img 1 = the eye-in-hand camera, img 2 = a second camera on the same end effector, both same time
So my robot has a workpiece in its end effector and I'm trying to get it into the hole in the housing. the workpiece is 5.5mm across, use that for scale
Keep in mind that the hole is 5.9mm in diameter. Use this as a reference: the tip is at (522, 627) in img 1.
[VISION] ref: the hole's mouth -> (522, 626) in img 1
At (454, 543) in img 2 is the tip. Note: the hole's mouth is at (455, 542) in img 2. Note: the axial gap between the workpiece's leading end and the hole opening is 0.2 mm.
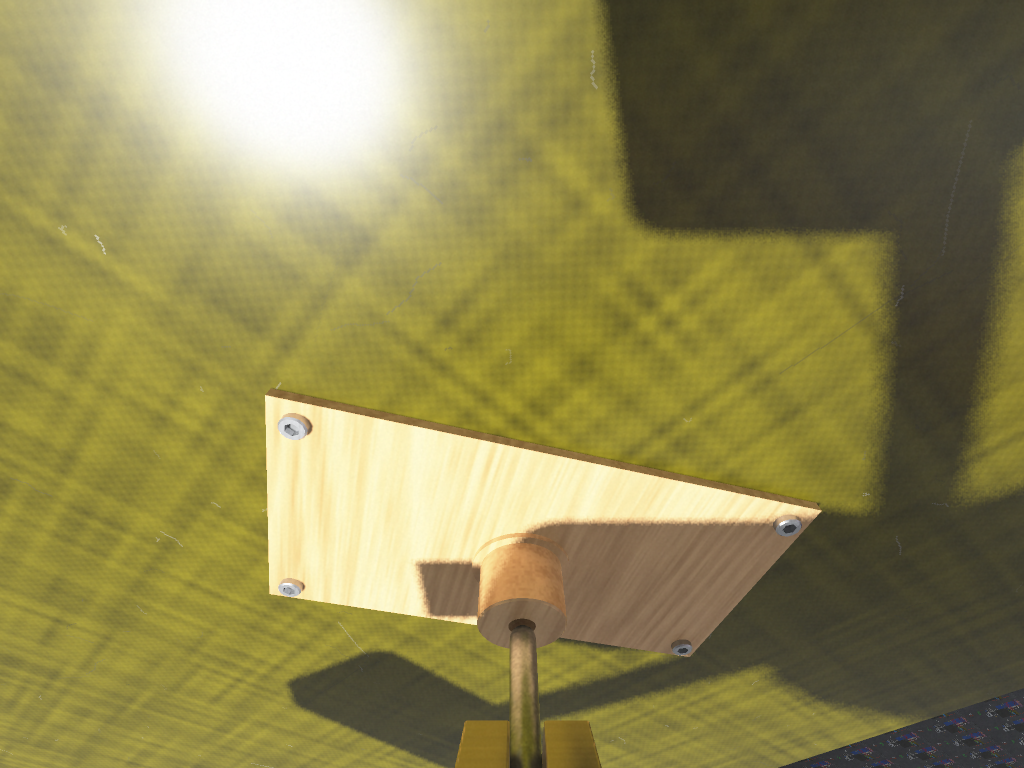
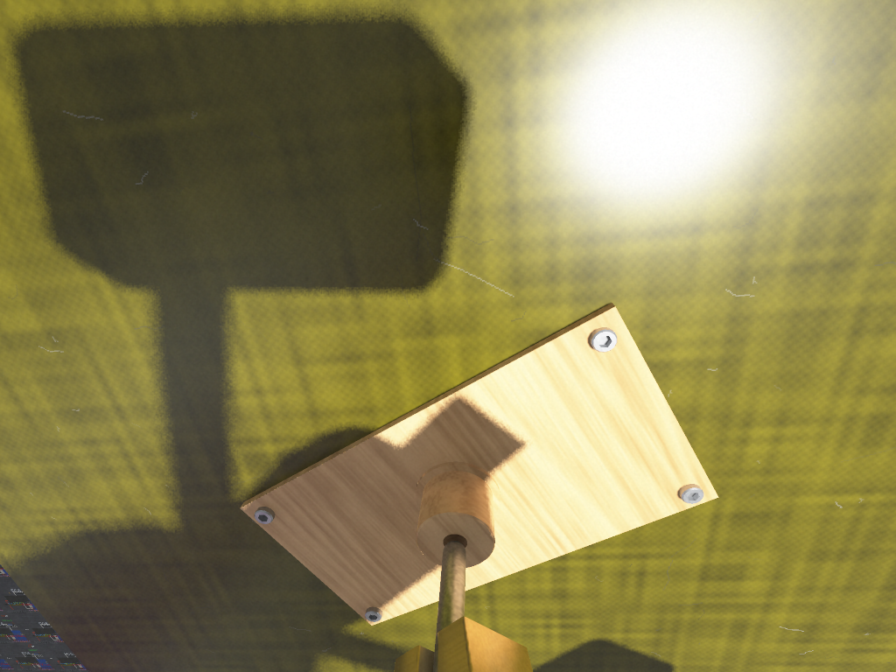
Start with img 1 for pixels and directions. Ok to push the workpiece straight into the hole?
Yes. It's lined up and straight, so slide it straight in.

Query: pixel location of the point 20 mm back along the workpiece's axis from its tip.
(525, 737)

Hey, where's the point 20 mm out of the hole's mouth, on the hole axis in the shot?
(524, 737)

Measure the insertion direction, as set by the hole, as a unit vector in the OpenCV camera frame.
[0.00, -0.54, 0.84]

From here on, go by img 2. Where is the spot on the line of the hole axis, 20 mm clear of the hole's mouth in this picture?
(450, 631)

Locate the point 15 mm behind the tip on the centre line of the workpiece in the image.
(451, 607)

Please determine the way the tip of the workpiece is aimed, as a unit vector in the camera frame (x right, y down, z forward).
[0.06, -0.42, 0.91]

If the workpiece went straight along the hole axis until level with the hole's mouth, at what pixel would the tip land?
(455, 542)

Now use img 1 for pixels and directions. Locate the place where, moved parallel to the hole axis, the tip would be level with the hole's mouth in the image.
(522, 626)
